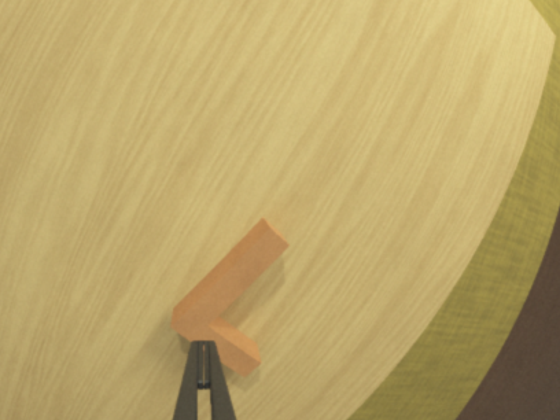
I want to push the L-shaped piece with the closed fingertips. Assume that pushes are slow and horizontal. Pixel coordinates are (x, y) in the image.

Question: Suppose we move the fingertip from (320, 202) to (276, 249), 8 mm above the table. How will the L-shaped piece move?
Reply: It slides along with almost no turn.
